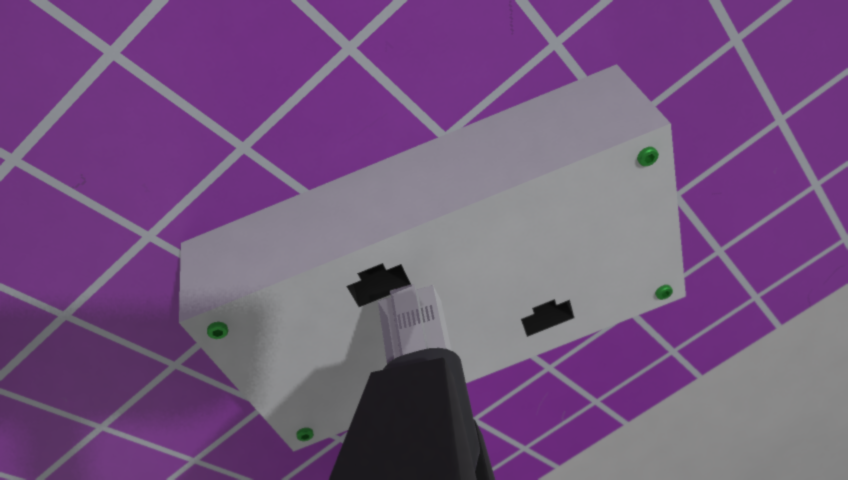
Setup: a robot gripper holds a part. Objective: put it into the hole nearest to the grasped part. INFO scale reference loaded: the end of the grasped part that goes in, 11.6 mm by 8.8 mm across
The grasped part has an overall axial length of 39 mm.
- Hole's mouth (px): (379,286)
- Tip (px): (409,300)
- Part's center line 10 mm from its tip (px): (417,342)
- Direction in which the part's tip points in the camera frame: [-0.16, -0.79, 0.60]
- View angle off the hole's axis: 45°
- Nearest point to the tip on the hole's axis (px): (385,308)
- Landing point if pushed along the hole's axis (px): (402,278)
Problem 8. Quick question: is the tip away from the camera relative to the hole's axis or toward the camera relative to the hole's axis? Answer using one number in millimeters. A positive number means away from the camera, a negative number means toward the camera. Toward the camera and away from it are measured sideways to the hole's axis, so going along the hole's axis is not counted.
-0.4
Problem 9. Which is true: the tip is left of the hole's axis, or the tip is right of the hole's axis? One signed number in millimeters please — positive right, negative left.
5.1
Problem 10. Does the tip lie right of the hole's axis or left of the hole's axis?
Right
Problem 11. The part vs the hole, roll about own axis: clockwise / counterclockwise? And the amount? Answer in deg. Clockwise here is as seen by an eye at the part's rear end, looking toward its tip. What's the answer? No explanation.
0°
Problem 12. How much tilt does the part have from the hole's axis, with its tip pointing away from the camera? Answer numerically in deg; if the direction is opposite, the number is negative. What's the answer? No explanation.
-11
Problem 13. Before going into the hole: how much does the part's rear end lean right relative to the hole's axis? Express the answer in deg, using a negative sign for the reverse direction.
-6
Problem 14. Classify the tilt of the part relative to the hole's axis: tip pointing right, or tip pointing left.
Right
